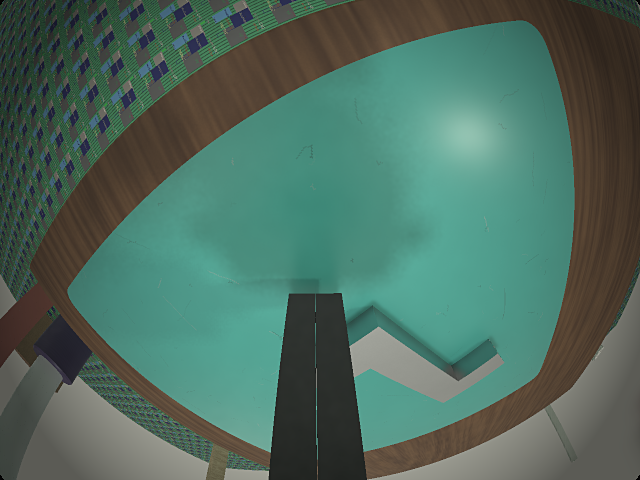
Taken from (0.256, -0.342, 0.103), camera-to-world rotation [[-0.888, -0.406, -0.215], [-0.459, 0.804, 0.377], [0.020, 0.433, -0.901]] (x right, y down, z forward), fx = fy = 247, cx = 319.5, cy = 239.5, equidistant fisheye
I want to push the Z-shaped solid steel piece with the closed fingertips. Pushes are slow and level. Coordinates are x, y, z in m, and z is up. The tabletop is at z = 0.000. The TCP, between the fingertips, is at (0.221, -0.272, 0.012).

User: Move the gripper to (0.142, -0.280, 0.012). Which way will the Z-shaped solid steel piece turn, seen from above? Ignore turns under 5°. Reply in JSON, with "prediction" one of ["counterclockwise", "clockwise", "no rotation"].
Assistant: {"prediction": "clockwise"}

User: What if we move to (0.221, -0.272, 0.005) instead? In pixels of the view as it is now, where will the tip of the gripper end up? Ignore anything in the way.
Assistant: (315, 295)

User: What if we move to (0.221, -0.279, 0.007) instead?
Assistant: (321, 288)

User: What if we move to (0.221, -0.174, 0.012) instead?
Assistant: (255, 390)

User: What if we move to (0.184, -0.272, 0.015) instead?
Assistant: (378, 330)

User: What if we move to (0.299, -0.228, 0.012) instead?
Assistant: (156, 300)
